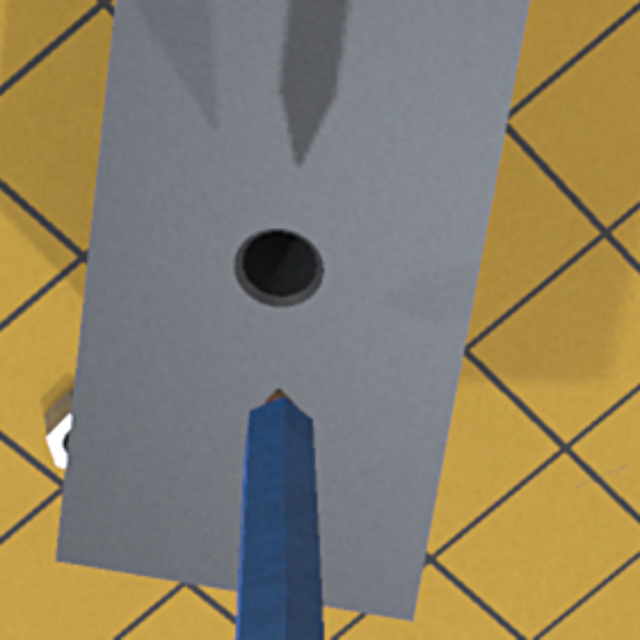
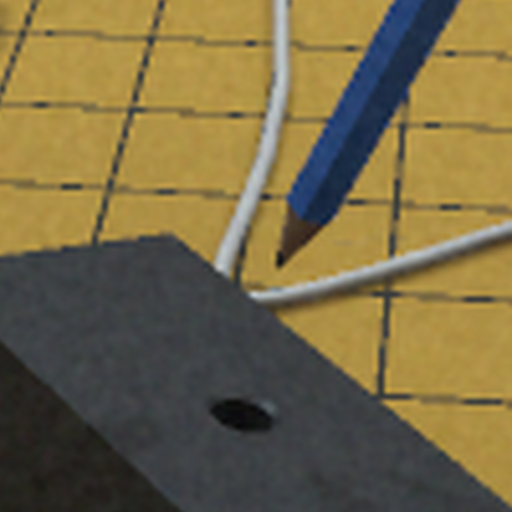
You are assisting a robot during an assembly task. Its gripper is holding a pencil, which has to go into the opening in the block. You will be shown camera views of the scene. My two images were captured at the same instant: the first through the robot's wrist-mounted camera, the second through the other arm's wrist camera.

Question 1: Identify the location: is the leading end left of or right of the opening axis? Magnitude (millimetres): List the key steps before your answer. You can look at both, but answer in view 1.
Leading end at [278, 392], opening at [278, 268]
Gap along the axis ≈ 22.6 mm
Pushed straight in, it lands at [296, 263]
Its miss has a component of 16.6 px right
Scale that way ≈ 8.9 px/mm
Offset = 16.6 / 8.9 = 1.9 mm
Answer: right, 1.9 mm

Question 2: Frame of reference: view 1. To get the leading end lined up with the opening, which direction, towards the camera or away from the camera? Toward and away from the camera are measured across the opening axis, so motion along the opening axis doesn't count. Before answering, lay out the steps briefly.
View 1: leading end at [278, 392], opening at [278, 268]
View 2: leading end at [277, 267], opening at [243, 411]
Let g be the gap along the axis, d the offset away from view 1's camera, and s the offset to the right in view 1
s ≈ 1.9 mm
In view 1 it looks 11.8 mm out along the axis: 0.56 g + 0.83 d - 0.01 s = 11.8
In view 2 it looks 18.6 mm out along the axis: 0.86 g + 0.35 d - 0.36 s = 18.6
Solving: g = 22.9 mm, d = -1.2 mm
Answer: away

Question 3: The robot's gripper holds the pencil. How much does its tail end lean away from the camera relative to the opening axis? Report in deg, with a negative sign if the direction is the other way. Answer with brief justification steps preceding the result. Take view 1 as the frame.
Leading end at [278, 392]
30 mm back along its center line: [278, 518]
If it were straight, that would be at [248, 618]
The difference has a component of 90.1 px towards the camera
At about 9.65 px/mm, that's 90.1 / 9.65 = 9.3 mm
Its tail end leans asin(9.3 / 30) = 18° that way, so its leading end points away from the camera
Answer: -18

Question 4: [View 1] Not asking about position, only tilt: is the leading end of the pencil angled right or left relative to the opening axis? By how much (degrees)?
left, 3 deg

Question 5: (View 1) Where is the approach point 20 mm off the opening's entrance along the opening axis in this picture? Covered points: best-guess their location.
[261, 380]

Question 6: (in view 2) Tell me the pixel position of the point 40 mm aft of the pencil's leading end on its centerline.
[415, 22]

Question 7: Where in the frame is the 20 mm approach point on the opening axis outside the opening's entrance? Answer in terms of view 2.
[279, 280]

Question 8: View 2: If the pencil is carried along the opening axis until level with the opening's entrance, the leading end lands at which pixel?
[237, 417]
